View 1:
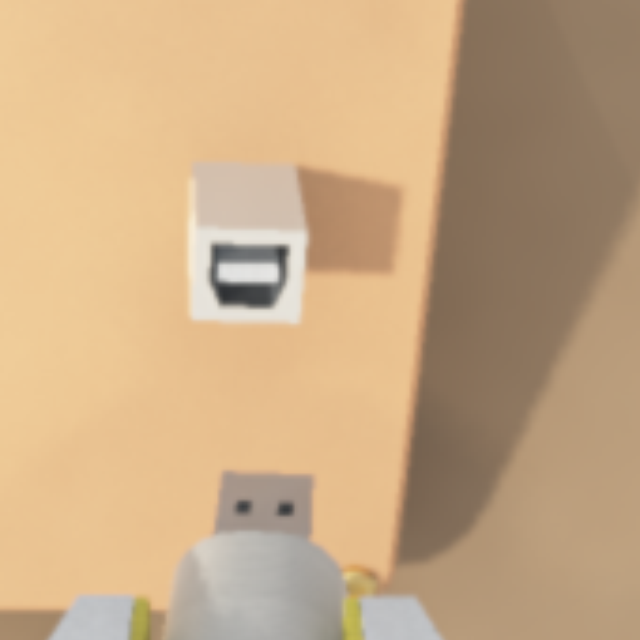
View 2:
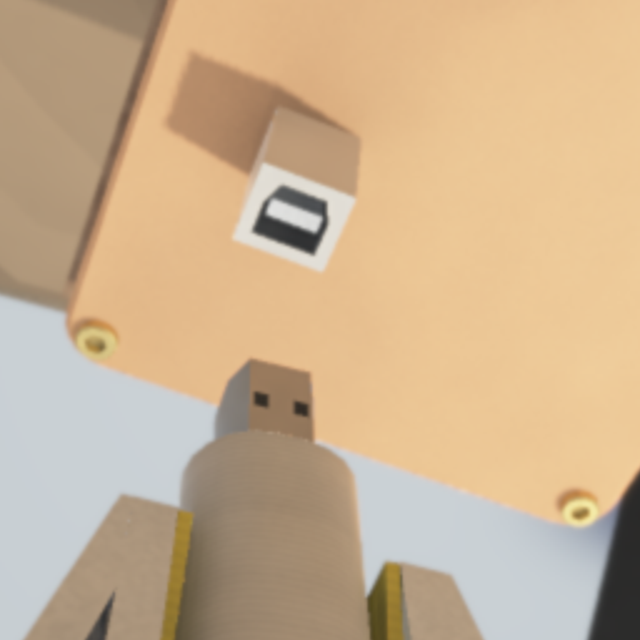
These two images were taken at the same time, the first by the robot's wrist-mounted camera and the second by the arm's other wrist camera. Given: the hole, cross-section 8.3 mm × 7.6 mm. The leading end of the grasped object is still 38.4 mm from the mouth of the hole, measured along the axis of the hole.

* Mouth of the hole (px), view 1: (248,276)
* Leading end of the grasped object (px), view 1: (267,506)
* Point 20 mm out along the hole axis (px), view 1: (258,372)
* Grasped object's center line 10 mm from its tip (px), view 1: (261,574)
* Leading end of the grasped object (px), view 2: (268,394)
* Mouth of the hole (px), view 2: (293,218)
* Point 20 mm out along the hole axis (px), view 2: (277,308)
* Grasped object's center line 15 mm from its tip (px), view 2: (268,513)
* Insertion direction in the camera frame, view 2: [0.04, -0.52, 0.85]
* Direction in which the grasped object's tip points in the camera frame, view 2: [-0.06, -0.56, 0.83]
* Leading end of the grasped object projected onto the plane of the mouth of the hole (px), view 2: (302,199)
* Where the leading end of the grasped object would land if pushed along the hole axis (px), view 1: (246,299)
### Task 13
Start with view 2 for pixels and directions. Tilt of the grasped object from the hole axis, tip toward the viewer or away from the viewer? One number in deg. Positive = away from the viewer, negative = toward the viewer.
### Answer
-1
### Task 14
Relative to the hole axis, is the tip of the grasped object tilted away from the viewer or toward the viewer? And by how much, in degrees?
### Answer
1° toward
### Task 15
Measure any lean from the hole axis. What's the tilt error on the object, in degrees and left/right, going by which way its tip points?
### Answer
6° left
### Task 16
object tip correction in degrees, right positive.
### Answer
6
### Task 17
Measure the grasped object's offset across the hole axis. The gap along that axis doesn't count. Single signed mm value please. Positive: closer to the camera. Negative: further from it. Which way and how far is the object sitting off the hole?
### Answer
2.7
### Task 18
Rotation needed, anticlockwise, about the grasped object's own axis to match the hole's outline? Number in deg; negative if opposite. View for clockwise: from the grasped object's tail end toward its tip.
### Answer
-3
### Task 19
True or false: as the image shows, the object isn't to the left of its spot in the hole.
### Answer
True
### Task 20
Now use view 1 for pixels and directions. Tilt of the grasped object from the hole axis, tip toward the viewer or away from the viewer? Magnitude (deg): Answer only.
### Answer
1° away
